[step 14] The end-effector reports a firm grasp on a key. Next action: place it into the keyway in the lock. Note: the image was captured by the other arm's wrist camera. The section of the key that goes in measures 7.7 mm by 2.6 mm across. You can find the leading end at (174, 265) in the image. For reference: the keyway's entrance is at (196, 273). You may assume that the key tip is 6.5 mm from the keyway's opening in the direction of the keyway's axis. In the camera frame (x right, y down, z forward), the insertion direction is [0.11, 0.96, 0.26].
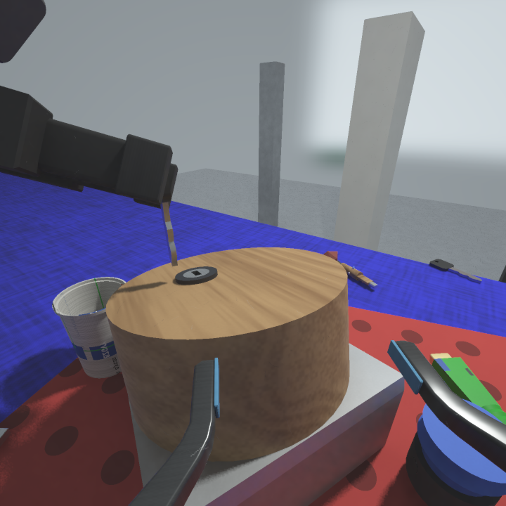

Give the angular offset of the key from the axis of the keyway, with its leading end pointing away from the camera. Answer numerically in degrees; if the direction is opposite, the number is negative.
4.1

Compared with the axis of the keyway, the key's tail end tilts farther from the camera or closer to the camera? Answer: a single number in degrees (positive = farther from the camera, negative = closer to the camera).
-4.1

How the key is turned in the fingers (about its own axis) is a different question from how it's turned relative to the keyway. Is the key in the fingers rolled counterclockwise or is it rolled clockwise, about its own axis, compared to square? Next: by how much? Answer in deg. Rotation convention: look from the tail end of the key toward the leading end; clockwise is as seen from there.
Hard to tell from this view: somewhere between 2.0° counterclockwise and 32.0° counterclockwise. I'd look again from closer, or from another side.

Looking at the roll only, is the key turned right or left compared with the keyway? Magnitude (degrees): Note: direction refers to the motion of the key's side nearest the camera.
Can't tell exactly from this view: somewhere between 21.0° left and 9.0° right. I'd look again from closer, or from another side.

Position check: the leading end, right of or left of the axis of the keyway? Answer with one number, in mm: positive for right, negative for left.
-10.0
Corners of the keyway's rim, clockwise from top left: (190, 272), (196, 270), (201, 274), (195, 275)
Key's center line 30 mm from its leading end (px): (164, 206)
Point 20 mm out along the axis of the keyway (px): (190, 235)
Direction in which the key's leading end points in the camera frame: [0.07, 0.95, 0.32]
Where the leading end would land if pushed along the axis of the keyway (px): (177, 277)
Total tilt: 4.3°
